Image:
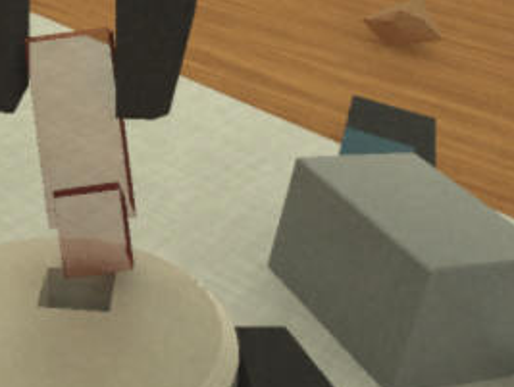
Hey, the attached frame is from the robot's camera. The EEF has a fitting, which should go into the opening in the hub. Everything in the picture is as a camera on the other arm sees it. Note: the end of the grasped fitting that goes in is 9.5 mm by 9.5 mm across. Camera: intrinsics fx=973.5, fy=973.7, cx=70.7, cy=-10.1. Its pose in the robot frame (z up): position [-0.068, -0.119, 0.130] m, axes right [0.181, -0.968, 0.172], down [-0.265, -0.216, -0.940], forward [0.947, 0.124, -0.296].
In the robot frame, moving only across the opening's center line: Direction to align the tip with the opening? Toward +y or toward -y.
+y
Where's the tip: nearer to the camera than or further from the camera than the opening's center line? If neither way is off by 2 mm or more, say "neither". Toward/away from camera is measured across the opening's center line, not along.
Further
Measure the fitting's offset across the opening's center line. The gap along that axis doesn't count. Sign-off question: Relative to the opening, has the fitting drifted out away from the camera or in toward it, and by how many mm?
Out away from the camera, 3.5 mm
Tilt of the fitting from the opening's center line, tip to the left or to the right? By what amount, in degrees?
Right, 7°
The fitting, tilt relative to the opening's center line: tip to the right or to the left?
Right
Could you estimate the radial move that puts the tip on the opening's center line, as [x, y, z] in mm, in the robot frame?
[-3.9, 2.0, -0.4]
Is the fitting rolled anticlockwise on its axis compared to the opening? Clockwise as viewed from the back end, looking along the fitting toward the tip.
Yes
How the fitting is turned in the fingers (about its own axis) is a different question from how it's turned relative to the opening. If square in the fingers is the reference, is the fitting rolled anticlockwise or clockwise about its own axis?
Anticlockwise
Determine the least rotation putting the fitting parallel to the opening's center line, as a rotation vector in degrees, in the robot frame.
[9, -11, 2]
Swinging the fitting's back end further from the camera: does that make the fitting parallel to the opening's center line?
No
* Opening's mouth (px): [77, 288]
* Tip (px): [96, 264]
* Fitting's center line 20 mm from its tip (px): [78, 122]
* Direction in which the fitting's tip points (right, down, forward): [0.13, 0.99, 0.05]
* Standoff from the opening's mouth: 1.7 mm
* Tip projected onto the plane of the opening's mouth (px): [96, 274]
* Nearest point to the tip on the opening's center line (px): [77, 277]
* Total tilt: 15°
